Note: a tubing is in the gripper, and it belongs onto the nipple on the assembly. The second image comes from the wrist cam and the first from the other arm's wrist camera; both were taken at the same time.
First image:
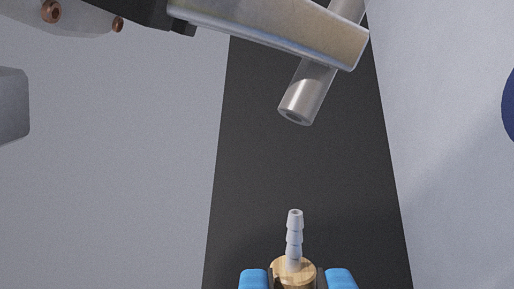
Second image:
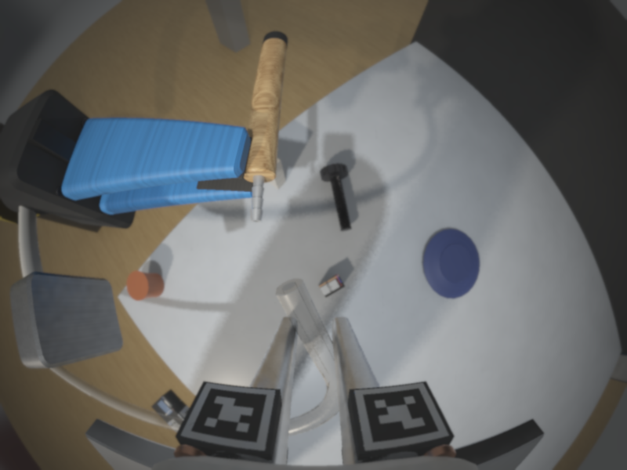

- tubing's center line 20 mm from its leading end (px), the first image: (325, 52)
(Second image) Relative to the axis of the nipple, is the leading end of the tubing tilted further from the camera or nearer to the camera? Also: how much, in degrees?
24° nearer
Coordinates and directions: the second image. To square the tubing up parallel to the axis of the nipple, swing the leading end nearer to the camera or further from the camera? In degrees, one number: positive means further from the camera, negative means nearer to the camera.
24
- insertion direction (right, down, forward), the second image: [0.00, -0.99, 0.16]
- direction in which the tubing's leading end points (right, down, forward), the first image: [-0.44, 0.89, -0.12]
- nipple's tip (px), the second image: (256, 221)
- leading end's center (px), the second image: (288, 286)
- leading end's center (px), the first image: (293, 117)
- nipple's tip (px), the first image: (295, 212)
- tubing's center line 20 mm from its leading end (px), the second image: (312, 331)
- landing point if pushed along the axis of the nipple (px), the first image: (290, 192)
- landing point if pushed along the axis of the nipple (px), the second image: (289, 220)
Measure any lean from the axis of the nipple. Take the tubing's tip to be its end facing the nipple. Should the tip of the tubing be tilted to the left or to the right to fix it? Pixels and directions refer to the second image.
The tip should be tilted to the right.
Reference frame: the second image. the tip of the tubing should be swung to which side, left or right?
right
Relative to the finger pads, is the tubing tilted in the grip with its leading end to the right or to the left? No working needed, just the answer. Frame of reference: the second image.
left
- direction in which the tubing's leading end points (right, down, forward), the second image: [-0.37, -0.88, -0.30]
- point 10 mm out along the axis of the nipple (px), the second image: (255, 250)
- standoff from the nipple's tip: 21.4 mm
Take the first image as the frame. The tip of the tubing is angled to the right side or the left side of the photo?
It is angled to the left side.
